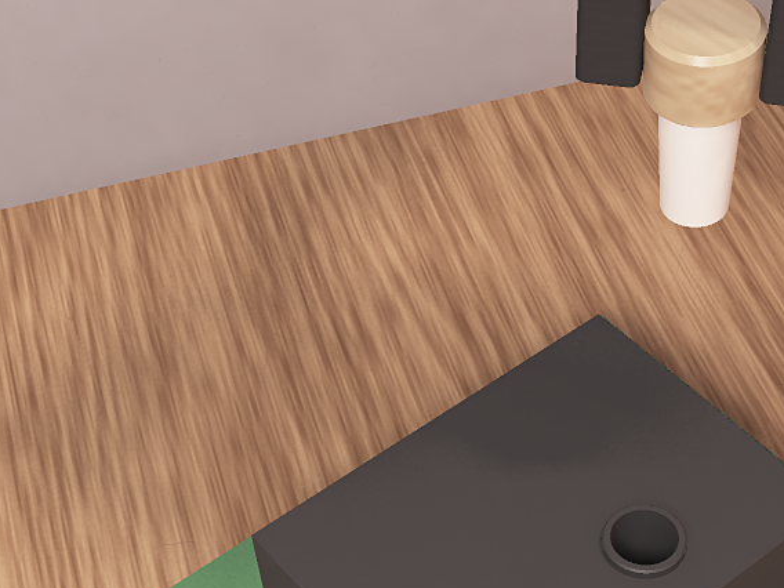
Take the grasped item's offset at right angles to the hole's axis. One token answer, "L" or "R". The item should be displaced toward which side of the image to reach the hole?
L
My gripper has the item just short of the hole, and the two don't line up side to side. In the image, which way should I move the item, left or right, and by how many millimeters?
Left, 2.6 mm
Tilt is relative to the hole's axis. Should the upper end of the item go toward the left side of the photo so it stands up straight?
No
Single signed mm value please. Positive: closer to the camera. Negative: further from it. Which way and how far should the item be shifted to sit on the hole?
13.9
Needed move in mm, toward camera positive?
13.9 mm
